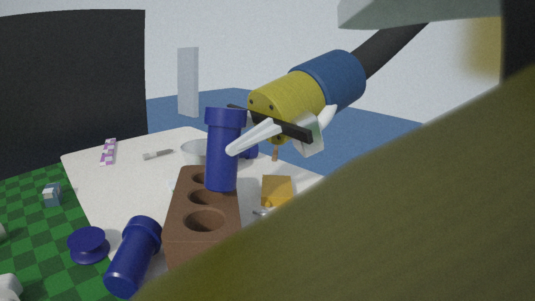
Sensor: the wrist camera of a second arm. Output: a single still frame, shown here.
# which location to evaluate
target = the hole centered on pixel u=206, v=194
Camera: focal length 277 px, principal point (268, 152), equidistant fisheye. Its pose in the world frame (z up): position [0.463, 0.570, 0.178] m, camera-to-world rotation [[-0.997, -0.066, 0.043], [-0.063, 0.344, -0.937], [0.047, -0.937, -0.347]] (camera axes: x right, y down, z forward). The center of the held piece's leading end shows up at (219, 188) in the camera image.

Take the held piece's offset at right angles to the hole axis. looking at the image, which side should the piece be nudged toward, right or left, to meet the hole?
left
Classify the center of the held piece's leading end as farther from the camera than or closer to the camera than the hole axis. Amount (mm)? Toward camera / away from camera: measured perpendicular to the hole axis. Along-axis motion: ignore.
7.1 mm closer
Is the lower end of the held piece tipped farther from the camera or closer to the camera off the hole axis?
Closer
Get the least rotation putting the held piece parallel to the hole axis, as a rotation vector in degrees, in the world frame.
[-11, 3, 0]
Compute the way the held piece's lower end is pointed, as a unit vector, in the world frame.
[0.05, 0.19, -0.98]
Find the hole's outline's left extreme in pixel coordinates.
(189, 195)
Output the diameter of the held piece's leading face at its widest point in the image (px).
28
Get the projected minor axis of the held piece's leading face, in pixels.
9
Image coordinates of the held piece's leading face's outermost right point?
(233, 188)
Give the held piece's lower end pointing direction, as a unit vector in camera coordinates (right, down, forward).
[-0.11, 0.98, 0.17]
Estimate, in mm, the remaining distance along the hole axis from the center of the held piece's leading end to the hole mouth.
10.9 mm
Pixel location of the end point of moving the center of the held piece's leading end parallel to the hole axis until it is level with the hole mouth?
(220, 197)
